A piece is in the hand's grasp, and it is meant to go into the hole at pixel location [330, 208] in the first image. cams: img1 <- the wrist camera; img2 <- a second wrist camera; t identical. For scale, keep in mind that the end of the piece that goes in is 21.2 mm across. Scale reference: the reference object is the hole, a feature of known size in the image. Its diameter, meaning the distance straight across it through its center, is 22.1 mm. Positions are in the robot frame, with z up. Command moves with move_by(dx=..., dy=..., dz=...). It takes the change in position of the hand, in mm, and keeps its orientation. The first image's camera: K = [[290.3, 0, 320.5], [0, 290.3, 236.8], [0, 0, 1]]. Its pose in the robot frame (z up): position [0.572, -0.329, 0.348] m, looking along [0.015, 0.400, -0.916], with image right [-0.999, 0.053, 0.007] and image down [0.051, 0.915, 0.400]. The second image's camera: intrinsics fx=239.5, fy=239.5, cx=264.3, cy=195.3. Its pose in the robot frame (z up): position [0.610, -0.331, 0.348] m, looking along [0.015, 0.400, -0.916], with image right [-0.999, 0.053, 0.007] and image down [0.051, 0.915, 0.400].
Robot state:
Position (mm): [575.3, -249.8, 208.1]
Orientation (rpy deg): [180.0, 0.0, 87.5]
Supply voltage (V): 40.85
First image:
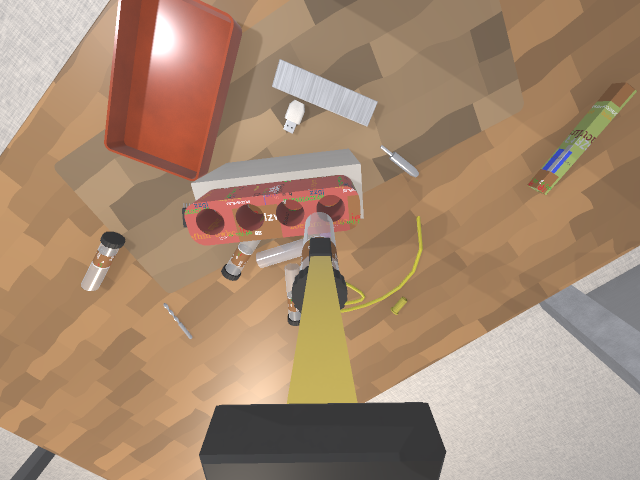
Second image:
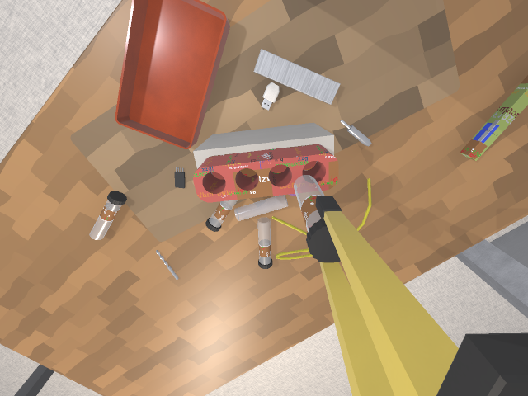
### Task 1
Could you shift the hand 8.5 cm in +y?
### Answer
move_by(dx=0.0, dy=85.0, dz=0.0)
